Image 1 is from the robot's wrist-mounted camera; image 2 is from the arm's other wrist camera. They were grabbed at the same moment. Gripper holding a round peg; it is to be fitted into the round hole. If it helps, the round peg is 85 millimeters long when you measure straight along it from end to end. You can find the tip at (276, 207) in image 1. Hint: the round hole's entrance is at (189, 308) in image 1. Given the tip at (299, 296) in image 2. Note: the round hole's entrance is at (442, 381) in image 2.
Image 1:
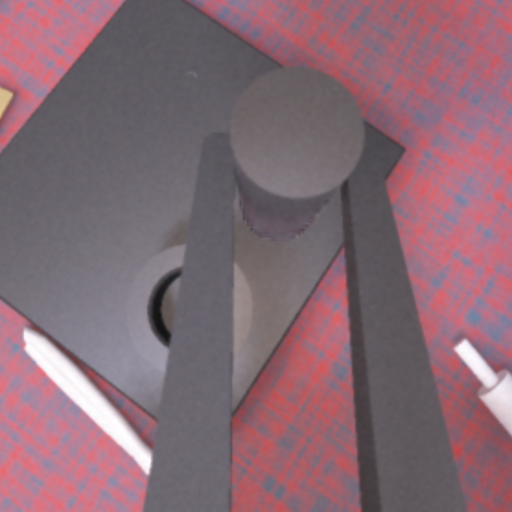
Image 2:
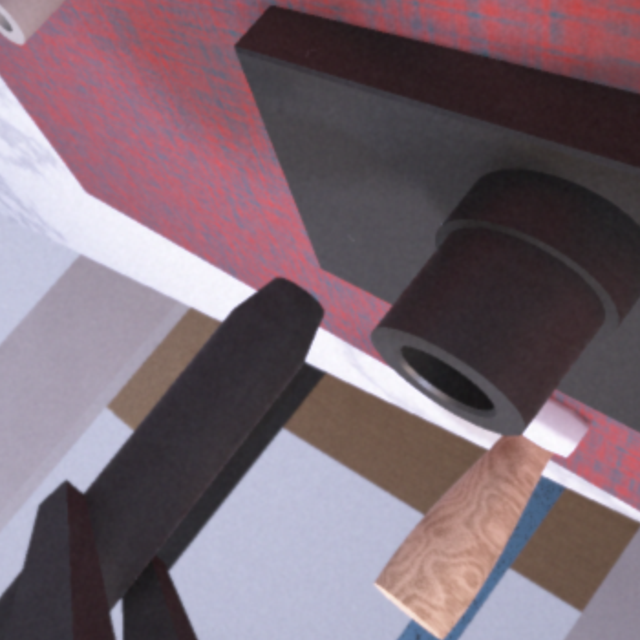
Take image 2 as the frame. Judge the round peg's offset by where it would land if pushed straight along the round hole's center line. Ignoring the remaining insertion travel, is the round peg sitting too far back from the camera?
Yes.
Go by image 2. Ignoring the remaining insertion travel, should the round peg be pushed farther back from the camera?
No.
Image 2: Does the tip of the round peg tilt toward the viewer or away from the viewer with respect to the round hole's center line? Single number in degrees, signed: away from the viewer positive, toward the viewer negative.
0
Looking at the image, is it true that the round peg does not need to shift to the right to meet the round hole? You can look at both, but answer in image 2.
No
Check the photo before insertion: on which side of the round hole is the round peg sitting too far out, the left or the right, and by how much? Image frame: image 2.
The left, 29.0 mm
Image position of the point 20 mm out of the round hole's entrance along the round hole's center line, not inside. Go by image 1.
(183, 310)
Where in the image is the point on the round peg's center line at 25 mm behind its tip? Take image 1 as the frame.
(280, 193)
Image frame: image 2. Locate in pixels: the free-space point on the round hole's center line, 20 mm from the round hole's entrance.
(374, 470)
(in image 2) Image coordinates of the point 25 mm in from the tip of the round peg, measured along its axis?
(221, 393)
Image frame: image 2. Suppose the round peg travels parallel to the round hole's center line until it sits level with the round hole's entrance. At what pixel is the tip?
(300, 295)
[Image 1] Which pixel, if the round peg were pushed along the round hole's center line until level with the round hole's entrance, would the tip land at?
(276, 207)
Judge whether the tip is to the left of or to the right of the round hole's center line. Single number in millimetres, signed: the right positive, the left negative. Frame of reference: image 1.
19.9
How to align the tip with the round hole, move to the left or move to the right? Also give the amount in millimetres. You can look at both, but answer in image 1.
19.9 mm left
